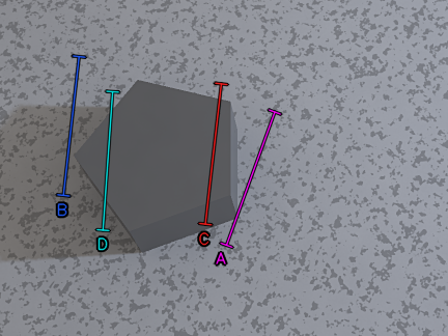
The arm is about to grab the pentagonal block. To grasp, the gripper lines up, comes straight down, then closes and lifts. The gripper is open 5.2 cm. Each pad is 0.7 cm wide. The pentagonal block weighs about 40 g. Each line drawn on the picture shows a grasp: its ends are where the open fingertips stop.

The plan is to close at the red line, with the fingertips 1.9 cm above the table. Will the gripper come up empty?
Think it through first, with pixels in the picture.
Open fingertips: [205, 224] and [221, 83]
Way in: clear.
The fingers overlap it by 0.3 cm from their tips.
Width at the pads: 3.9 cm
Once gripped, the pads press on it about 20° from head-on.
Weight: about 40 g
Center of mass: [165, 163], 1.8 cm horizontally from the middle of where it's gripped
The pads can hold that.
Answer: No.
